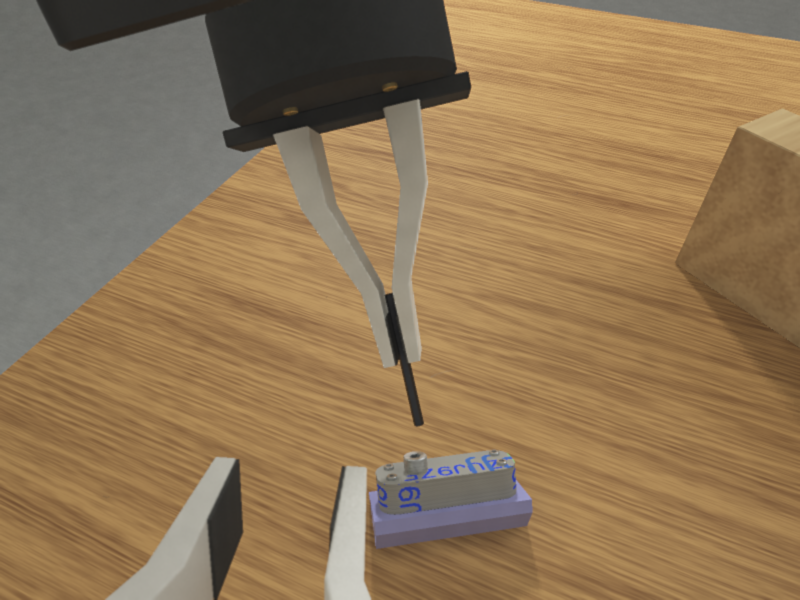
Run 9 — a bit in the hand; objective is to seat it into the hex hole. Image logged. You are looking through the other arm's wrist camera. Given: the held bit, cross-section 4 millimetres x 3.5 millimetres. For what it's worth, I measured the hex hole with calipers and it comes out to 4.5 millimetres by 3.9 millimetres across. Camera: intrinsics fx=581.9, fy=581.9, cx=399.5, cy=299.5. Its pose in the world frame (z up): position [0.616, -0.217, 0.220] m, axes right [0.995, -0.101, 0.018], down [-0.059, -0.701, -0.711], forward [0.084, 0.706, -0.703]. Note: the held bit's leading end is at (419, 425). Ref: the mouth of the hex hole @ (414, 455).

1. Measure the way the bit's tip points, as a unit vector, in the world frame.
[0.17, -0.60, -0.78]

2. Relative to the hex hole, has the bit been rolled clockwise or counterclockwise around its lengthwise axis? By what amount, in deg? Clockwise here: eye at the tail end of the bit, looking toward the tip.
Hard to tell from this view: somewhere between 33° clockwise and 12° counterclockwise. I'd look again from closer, or from another side.

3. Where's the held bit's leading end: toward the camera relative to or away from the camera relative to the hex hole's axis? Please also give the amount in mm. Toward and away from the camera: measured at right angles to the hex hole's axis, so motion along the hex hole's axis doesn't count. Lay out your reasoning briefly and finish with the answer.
Tip at (419, 425), hex hole at (414, 455)
Gap along the axis ≈ 9.9 mm
Pushed straight in, it lands at (421, 449)
Its miss has a component of 5.6 px away from the camera
Scale that way ≈ 0.98 px/mm
Offset = 5.6 / 0.98 = 5.7 mm
Final answer: away, 5.7 mm

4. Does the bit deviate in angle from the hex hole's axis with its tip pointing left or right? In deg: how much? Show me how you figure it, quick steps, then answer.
Tip at (419, 425)
50 mm back along its center line: (391, 300)
If it were straight, that would be at (408, 297)
The difference has a component of 17.6 px left
At about 2.64 px/mm, that's 17.6 / 2.64 = 6.7 mm
Its tail end leans asin(6.7 / 50) = 8° that way, so its tip points right
Final answer: right, 8°

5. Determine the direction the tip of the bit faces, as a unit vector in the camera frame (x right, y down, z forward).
[0.22, 0.97, 0.14]

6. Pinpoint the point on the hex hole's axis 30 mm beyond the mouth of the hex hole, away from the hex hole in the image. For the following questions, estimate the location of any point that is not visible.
(408, 378)

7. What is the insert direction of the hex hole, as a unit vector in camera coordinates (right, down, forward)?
[0.08, 0.99, 0.12]

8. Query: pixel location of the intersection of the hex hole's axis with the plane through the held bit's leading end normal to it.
(412, 430)
